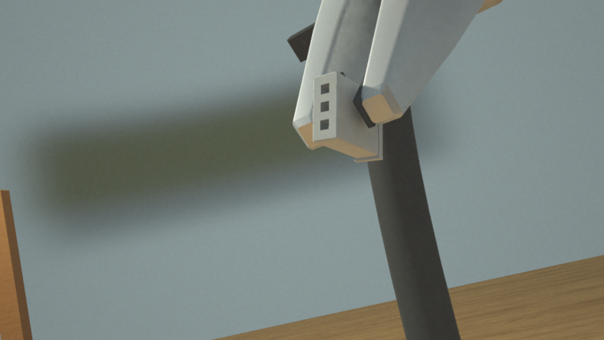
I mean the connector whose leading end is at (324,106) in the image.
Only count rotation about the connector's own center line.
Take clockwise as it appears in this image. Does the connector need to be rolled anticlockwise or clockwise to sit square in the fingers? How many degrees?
11 deg anticlockwise
